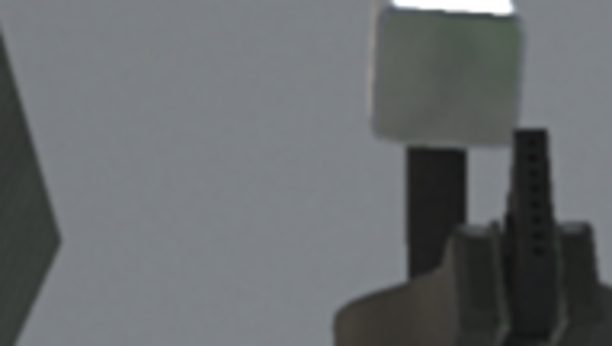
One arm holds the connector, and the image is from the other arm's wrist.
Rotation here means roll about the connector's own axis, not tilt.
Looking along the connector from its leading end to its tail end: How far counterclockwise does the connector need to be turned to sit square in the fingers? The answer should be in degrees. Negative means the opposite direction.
4
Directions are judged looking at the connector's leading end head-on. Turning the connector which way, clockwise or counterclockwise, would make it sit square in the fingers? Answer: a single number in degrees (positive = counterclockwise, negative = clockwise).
4
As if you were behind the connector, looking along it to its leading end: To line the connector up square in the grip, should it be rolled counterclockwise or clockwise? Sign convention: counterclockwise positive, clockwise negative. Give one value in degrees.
-4
